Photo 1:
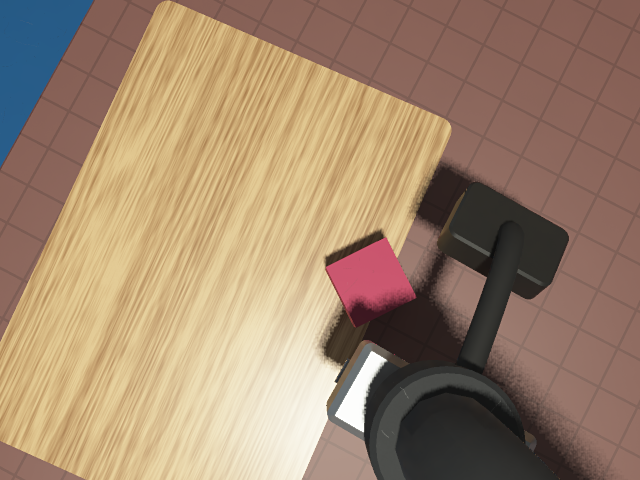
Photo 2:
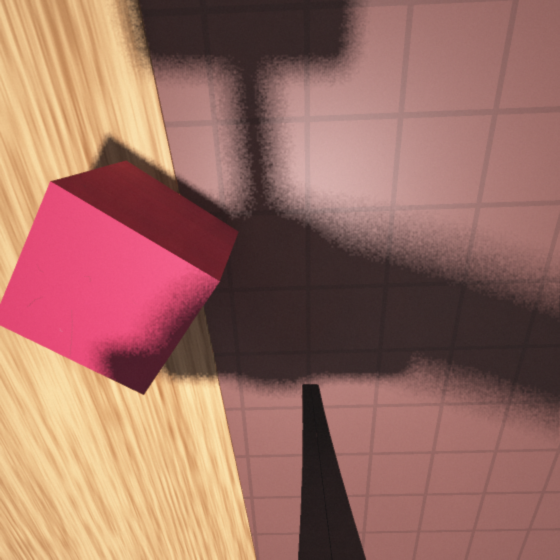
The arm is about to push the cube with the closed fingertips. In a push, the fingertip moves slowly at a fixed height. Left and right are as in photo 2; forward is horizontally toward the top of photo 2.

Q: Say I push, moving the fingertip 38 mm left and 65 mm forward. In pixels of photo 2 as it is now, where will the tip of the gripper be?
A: [207, 239]

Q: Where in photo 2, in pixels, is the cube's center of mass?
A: [134, 269]

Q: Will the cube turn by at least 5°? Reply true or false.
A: true

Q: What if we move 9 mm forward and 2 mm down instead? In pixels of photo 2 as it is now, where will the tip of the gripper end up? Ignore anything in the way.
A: [310, 367]

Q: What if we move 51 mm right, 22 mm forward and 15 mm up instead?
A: [457, 368]

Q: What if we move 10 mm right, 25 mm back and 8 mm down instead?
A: [328, 419]

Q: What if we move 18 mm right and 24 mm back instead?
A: [348, 430]

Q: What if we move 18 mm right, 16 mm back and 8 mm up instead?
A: [352, 431]
